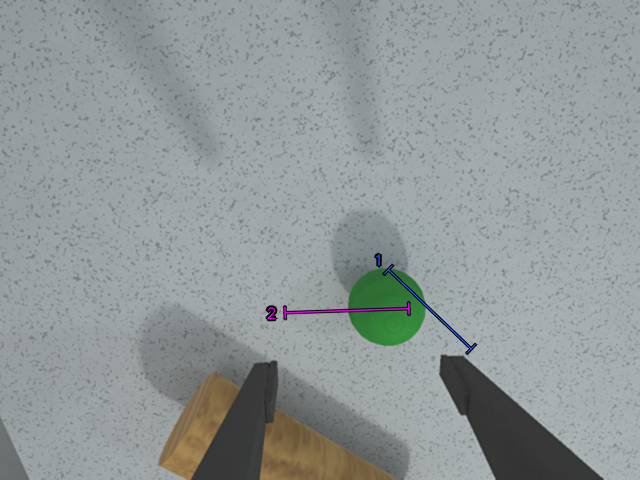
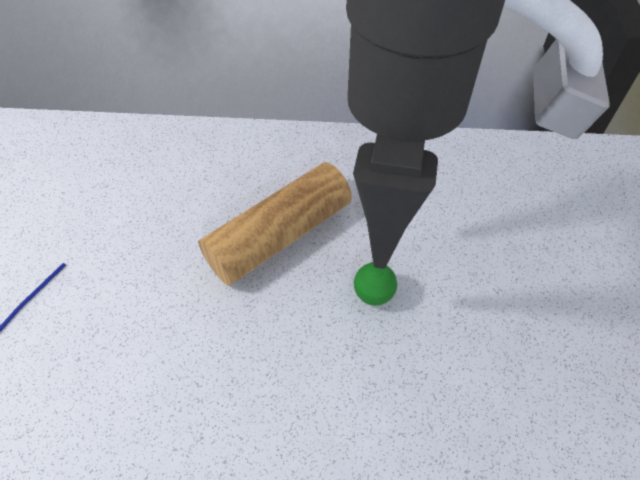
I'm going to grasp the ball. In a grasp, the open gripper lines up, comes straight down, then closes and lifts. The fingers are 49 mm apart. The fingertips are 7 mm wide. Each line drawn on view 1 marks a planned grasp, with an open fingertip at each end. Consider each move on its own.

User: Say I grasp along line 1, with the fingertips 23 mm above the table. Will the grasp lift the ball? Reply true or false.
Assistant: false

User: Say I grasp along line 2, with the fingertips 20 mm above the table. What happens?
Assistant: A finger hits the ball on the way in.
